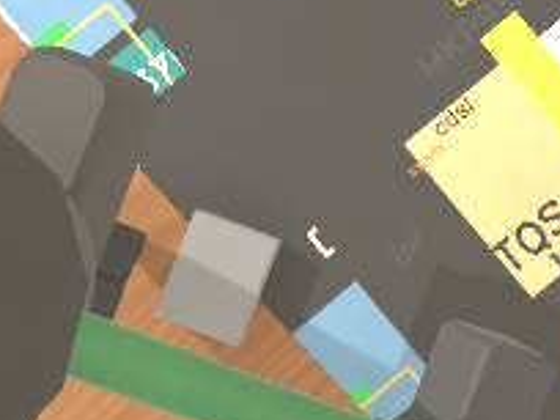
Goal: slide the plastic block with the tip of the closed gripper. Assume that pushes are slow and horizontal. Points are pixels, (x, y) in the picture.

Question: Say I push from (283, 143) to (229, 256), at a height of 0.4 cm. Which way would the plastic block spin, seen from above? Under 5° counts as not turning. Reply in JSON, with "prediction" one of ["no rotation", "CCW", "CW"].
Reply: {"prediction": "no rotation"}
